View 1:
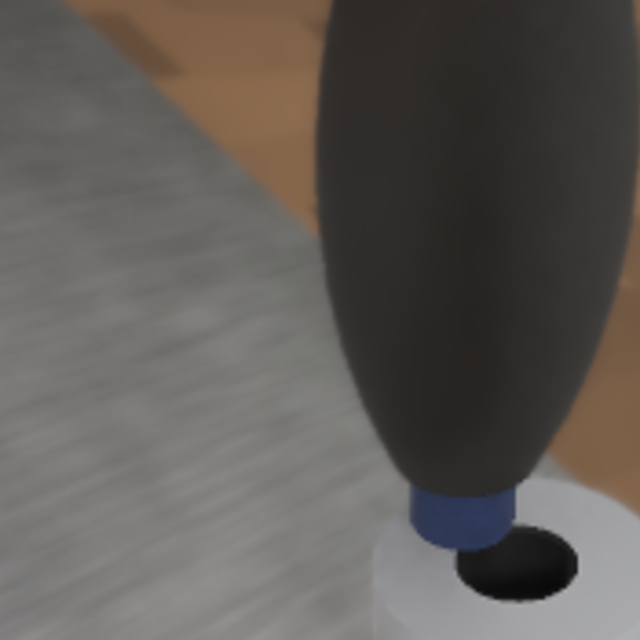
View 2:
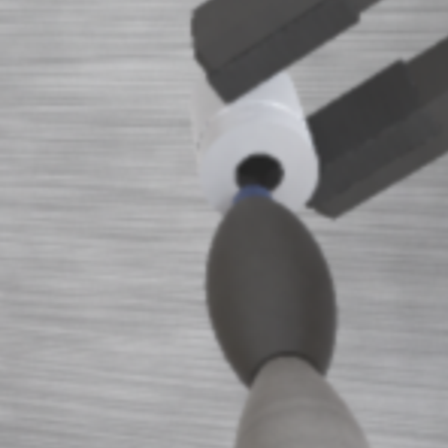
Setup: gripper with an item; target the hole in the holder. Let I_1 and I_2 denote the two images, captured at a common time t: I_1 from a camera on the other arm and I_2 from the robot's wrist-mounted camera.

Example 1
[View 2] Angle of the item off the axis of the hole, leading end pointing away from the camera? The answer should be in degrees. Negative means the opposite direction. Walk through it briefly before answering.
If it were straight, the item would be seen about 33° from end-on
It's seen about 31° from end-on
Its tail end leans 33 - 31 = 2° closer to the camera, so its leading end points farther from the camera
=> 2

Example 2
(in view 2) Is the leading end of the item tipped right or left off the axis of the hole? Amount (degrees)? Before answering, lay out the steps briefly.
Leading end at (252, 203)
50 mm back along its center line: (295, 427)
If it were straight, that would be at (300, 435)
The difference has a component of 3.8 px left
At about 8.77 px/mm, that's 3.8 / 8.77 = 0.4 mm
Its tail end leans asin(0.4 / 50) = 0° that way
=> 0 degrees

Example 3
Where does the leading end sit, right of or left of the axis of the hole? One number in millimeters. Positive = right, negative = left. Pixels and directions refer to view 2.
-1.9

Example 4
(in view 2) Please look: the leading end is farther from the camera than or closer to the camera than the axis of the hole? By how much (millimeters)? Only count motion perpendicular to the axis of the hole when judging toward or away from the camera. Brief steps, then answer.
View 2: leading end at (252, 203), hole at (259, 174)
View 1: leading end at (461, 519), hole at (516, 562)
Let g be the gap along the axis, d the offset away from view 2's camera, and s the offset to the right in view 2
s ≈ -1.9 mm
In view 2 it looks 4.0 mm out along the axis: 0.52 g + 0.85 d + 0.01 s = 4.0
In view 1 it looks 2.6 mm out along the axis: 0.78 g + 0.21 d - 0.6 s = 2.6
Solving: g = 0.7 mm, d = 4.3 mm
=> 4.3 mm farther
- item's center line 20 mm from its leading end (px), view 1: (472, 228)
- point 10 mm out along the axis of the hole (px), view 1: (520, 426)
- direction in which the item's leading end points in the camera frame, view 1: [0.04, 0.75, 0.66]
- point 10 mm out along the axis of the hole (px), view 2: (267, 210)
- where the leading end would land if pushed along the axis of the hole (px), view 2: (251, 200)
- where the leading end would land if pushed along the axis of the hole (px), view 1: (461, 529)
